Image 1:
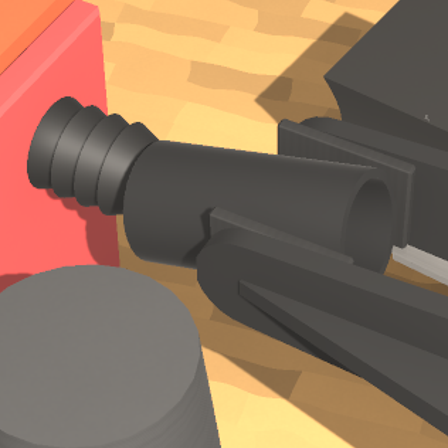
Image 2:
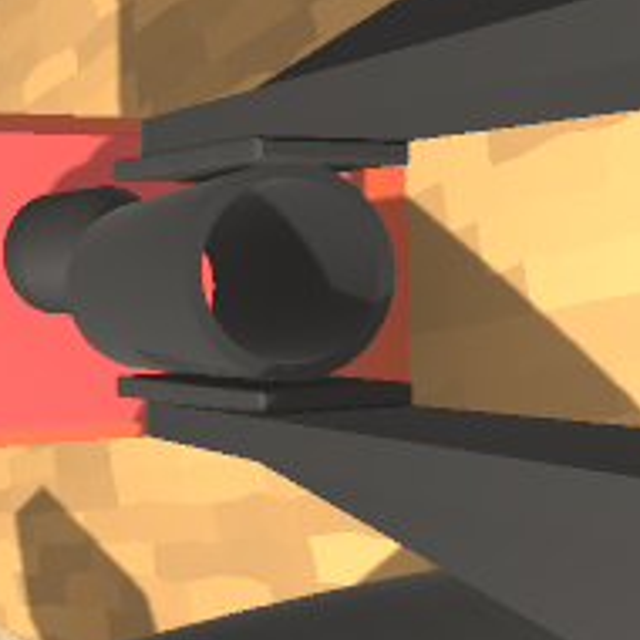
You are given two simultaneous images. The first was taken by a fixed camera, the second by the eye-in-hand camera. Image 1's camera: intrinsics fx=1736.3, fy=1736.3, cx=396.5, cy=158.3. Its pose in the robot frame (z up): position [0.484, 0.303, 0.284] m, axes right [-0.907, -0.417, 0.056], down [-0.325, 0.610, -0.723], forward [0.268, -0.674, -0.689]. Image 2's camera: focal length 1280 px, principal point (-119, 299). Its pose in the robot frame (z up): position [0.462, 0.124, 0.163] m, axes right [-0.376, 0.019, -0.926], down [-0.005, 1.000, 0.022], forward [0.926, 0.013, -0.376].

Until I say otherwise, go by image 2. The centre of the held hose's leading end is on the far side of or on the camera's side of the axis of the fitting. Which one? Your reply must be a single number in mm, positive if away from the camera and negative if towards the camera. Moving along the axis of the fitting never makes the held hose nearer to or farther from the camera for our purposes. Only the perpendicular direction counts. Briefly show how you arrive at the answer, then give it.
Image 2: leading end at (146, 286), fitting at (128, 249)
Image 1: leading end at (156, 200), fitting at (145, 177)
Let g be the gap along the axis, d the offset away from image 2's camera, and s the offset downward in image 2
s ≈ 4.7 mm
In image 2 it looks 1.9 mm out along the axis: 0.55 g + 0.84 d - 0.02 s = 1.9
In image 1 it looks 3.1 mm out along the axis: 0.92 g + 0.3 d - 0.25 s = 3.1
Solving: g = 4.9 mm, d = -0.9 mm
Answer: -0.9
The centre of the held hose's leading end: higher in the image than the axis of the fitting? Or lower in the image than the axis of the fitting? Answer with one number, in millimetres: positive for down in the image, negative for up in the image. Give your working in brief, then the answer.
Leading end at (146, 286), fitting at (128, 249)
Gap along the axis ≈ 4.9 mm
Pushed straight on, it lands at (124, 286)
Its miss has a component of 36.5 px down in the image
Scale that way ≈ 7.71 px/mm
Offset = 36.5 / 7.71 = 4.7 mm
Answer: 4.7
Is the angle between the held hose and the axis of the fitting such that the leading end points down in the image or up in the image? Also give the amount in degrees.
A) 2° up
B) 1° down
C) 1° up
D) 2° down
D
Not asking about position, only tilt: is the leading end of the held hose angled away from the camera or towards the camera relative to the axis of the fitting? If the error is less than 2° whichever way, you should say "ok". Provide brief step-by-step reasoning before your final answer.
If it were straight, the held hose would be seen about 34° from end-on
It's seen about 20° from end-on
Its rear end leans 34 - 20 = 14° towards the camera, so its leading end points away from the camera
Answer: Away
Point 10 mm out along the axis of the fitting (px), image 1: (195, 196)
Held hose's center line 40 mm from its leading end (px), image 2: (289, 271)
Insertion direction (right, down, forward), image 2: [-0.38, -0.01, 0.93]
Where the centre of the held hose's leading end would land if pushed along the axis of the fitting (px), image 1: (131, 191)
